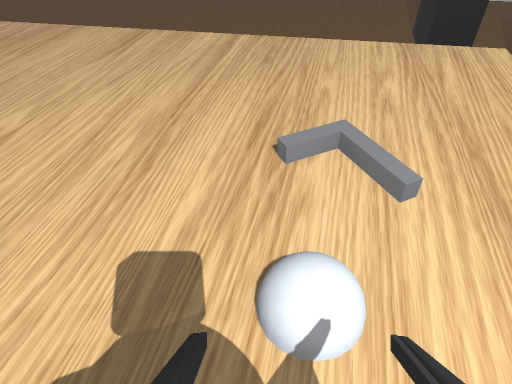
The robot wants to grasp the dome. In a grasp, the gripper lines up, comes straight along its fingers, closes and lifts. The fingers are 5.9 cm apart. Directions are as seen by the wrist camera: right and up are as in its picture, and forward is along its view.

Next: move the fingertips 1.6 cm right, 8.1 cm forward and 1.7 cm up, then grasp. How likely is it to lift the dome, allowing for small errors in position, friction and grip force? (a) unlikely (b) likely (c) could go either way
a

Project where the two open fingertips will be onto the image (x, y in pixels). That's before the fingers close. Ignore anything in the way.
(256, 247) and (362, 248)

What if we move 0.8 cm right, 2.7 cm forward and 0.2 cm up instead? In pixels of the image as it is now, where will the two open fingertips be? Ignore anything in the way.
(235, 306) and (382, 308)

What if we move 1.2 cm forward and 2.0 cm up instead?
(211, 270) and (377, 271)

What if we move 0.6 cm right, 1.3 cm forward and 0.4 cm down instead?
(229, 335) and (393, 338)
